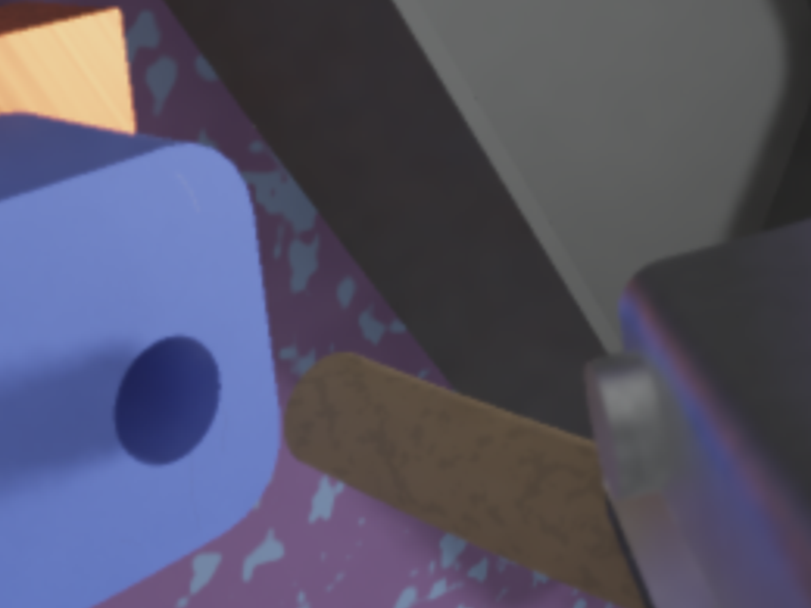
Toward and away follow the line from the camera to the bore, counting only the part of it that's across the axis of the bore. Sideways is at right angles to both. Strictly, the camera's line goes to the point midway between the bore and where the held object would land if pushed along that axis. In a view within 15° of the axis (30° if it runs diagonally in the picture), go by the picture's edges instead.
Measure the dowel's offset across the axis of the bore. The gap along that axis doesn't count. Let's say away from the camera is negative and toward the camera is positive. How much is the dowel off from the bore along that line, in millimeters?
-4.0 mm
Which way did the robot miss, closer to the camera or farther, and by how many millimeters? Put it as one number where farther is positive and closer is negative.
+4.0 mm
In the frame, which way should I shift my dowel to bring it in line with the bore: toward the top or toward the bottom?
bottom
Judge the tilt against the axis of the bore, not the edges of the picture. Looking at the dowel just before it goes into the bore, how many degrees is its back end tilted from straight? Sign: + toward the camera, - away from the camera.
+3.3°
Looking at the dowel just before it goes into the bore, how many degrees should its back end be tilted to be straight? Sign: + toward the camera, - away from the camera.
-3.3°
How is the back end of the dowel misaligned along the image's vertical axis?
Tilted down
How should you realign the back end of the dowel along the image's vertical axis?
Tilt it up
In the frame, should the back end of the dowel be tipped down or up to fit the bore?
up
